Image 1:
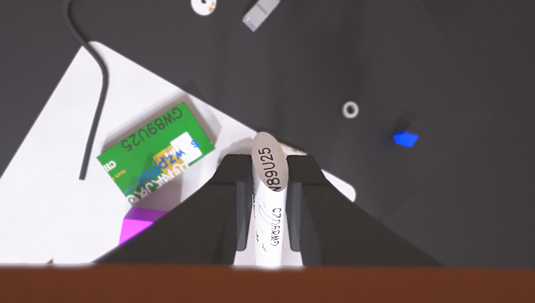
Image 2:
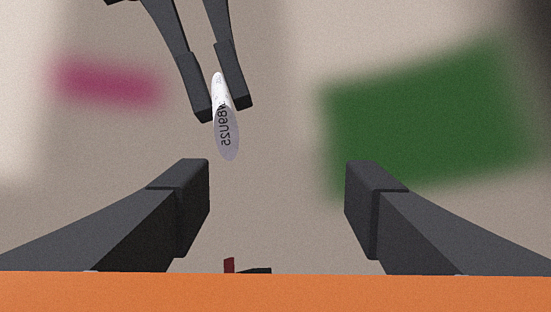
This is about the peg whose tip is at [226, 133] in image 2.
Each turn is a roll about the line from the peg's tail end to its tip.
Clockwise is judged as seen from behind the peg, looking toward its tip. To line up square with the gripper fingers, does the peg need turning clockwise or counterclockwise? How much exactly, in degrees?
13° clockwise
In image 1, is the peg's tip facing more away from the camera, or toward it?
Away
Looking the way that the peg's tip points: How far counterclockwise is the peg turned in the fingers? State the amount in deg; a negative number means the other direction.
13
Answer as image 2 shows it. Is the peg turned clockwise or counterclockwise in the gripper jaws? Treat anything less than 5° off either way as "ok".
Clockwise
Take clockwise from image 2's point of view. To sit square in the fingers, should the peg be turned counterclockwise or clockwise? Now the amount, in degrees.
13° counterclockwise
